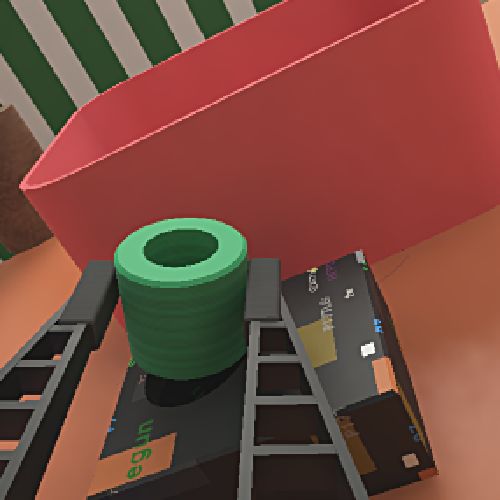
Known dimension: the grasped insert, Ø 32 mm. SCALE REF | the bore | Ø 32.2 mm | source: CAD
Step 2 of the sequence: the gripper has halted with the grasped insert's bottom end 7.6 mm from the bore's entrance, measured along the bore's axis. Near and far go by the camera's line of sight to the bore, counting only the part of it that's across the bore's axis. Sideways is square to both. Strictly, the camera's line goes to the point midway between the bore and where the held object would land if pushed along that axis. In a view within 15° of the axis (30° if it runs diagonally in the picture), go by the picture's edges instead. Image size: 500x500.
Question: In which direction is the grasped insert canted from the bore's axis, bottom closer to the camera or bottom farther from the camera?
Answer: farther
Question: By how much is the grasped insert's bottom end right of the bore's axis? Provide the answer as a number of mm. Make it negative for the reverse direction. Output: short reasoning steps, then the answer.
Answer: Bottom at (191, 337), bore at (196, 360)
Gap along the axis ≈ 7.6 mm
Pushed straight in, it lands at (204, 357)
Its miss has a component of 8.3 px right
Scale that way ≈ 3.79 px/mm
Offset = 8.3 / 3.79 = 2.2 mm
Final answer: +2.2
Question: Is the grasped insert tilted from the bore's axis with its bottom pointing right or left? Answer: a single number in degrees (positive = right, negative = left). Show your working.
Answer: Bottom at (191, 337)
20 mm back along its center line: (184, 274)
If it were straight, that would be at (152, 279)
The difference has a component of 28.7 px right
At about 4.09 px/mm, that's 28.7 / 4.09 = 7.0 mm
Its rear end leans asin(7.0 / 20) = 20° that way, so its bottom points left
Final answer: -20
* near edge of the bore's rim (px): (215, 389)
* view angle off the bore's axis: 59 degrees
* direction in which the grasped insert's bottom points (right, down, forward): [0.01, 0.87, 0.50]
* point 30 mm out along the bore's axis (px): (139, 275)
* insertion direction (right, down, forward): [0.41, 0.80, 0.44]
